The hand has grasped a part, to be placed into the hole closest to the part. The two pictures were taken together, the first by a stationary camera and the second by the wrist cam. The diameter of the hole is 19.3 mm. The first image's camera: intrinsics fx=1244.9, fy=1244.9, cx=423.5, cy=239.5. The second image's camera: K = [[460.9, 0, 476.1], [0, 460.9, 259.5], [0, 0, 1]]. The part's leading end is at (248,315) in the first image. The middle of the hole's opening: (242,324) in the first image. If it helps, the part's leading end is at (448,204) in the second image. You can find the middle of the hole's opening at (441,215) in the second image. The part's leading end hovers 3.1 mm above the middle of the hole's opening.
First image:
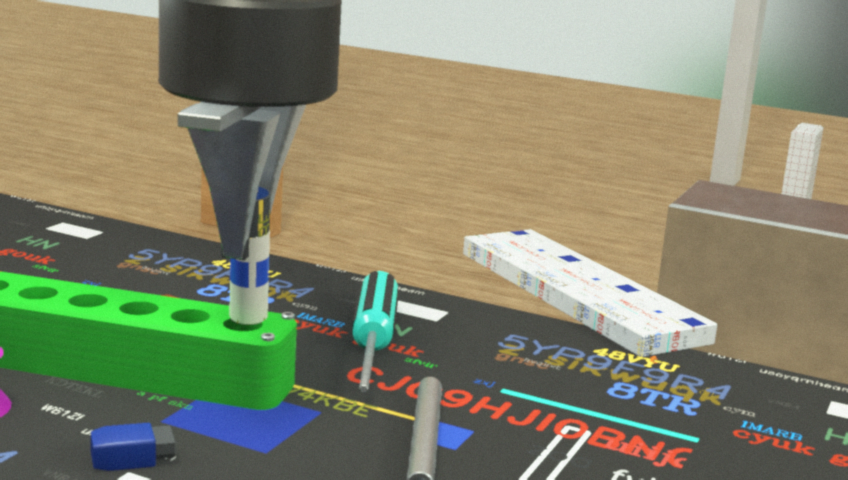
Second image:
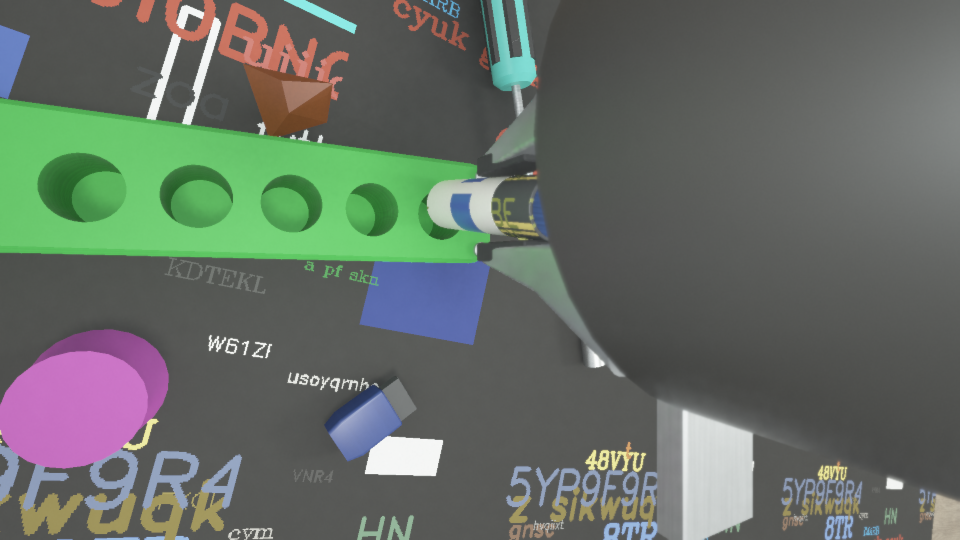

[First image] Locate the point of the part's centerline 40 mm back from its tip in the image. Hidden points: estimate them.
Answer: (250,241)
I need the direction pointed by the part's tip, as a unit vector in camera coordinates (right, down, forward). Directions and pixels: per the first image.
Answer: [-0.08, 0.91, 0.41]
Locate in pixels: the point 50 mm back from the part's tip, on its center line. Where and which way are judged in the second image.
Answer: (524,206)
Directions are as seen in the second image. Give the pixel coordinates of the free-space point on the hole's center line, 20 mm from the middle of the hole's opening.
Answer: (464,210)
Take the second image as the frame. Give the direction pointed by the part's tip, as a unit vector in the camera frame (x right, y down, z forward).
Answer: [-0.50, -0.12, 0.86]
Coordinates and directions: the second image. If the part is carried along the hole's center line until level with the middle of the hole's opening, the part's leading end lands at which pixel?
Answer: (445,205)
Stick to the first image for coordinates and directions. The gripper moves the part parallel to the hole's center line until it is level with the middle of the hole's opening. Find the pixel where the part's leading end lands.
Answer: (248,321)
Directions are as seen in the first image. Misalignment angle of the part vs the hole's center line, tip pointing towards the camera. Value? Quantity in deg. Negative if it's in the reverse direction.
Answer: -7.0
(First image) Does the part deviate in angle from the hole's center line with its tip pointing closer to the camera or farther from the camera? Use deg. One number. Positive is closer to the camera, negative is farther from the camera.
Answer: -7.0
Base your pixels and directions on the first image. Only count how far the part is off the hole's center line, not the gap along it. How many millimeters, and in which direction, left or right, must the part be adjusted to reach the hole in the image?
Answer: 2.7 mm, left
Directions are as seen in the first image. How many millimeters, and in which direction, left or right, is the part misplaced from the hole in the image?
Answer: 2.7 mm, right
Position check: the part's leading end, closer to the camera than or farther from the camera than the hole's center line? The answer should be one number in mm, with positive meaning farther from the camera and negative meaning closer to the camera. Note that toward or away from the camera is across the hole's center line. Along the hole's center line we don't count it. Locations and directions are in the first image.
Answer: 3.2
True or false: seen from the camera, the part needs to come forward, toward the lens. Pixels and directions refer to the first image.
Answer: True
